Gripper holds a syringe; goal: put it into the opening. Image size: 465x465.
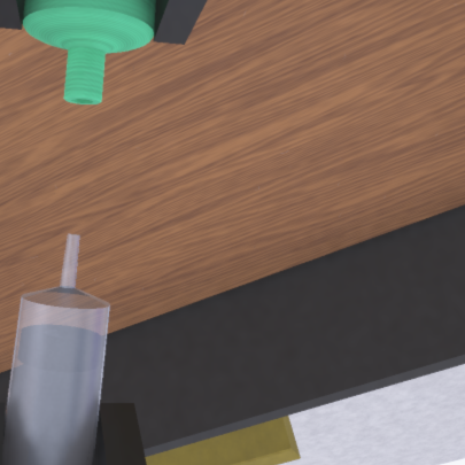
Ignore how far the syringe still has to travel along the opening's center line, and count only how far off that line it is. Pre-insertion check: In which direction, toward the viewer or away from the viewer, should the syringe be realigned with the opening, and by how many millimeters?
Away from the viewer, 3.0 mm
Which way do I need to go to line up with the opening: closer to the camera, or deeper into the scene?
Deeper into the scene.
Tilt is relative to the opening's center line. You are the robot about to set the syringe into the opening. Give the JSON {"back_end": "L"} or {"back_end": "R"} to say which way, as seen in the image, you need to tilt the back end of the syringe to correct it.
{"back_end": "R"}
